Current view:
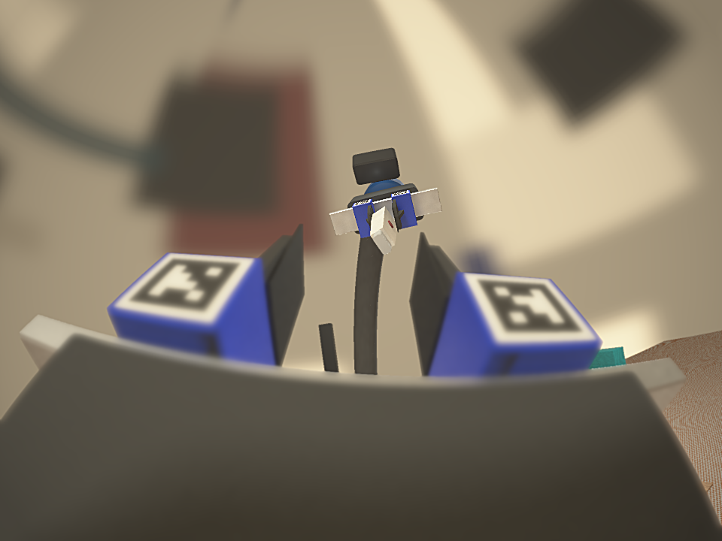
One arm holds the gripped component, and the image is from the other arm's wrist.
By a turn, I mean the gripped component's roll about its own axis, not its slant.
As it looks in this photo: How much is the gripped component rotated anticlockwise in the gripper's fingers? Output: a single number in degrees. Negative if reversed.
20
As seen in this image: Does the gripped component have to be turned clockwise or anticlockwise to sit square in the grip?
Clockwise
